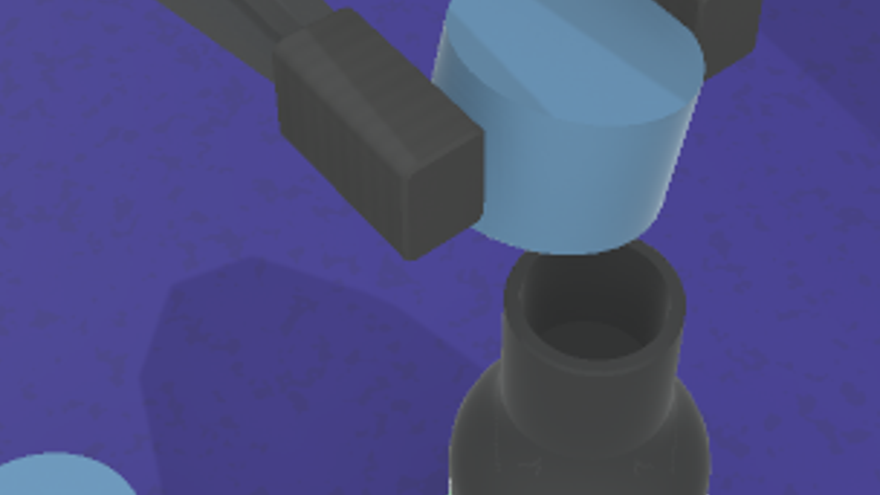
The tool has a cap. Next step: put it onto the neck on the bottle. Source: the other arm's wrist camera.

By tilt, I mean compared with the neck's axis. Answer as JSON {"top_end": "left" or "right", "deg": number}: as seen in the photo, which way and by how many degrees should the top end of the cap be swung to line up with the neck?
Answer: {"top_end": "left", "deg": 9}
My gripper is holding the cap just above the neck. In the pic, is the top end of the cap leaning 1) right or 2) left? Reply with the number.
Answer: 1
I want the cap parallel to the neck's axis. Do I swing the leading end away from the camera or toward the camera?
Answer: Away
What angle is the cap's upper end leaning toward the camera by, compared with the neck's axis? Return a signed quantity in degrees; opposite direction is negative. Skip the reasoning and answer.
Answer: -10
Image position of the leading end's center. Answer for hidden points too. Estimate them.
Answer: (540, 169)
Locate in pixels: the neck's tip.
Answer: (595, 297)
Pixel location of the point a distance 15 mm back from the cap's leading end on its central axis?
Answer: (568, 67)
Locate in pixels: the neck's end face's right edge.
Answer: (682, 304)
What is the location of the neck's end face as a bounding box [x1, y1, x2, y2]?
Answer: [508, 229, 682, 370]
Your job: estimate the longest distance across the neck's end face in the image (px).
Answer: 176 px
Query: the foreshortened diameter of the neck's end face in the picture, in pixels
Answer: 141 px
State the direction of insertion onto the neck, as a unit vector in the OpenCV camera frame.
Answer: [-0.04, 0.70, 0.71]
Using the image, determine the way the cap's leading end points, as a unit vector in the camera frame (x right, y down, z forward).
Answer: [-0.21, 0.79, 0.57]
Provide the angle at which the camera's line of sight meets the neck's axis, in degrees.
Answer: 37°
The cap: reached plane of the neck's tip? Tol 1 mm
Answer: No
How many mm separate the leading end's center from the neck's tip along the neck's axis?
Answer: 24 mm
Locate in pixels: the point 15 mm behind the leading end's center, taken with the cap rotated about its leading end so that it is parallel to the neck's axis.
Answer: (545, 80)
